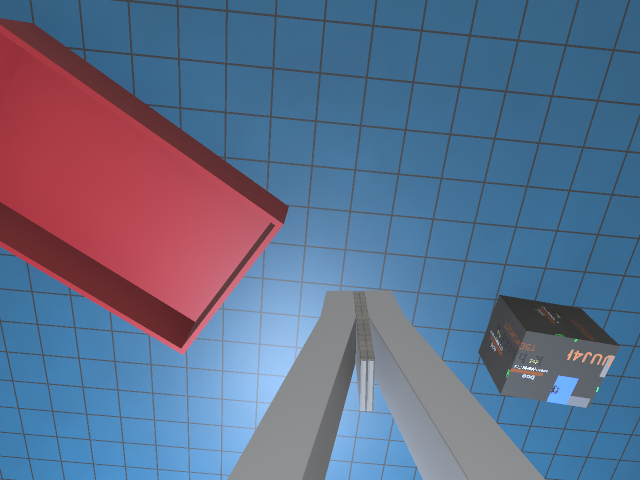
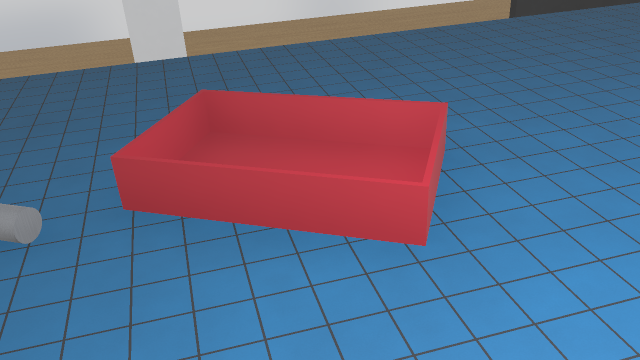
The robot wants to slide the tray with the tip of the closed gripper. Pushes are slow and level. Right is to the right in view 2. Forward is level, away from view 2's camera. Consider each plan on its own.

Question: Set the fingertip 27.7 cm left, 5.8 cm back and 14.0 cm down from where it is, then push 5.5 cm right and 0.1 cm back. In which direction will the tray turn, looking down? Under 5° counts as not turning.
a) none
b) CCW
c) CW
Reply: a

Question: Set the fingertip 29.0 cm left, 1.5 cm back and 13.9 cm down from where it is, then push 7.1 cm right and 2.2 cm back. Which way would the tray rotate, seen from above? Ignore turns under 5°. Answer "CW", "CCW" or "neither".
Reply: neither

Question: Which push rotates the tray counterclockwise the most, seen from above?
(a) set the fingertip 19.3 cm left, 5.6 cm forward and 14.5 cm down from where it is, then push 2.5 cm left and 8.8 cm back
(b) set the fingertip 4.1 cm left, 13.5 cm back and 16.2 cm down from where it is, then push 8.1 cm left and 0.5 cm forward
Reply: (a)
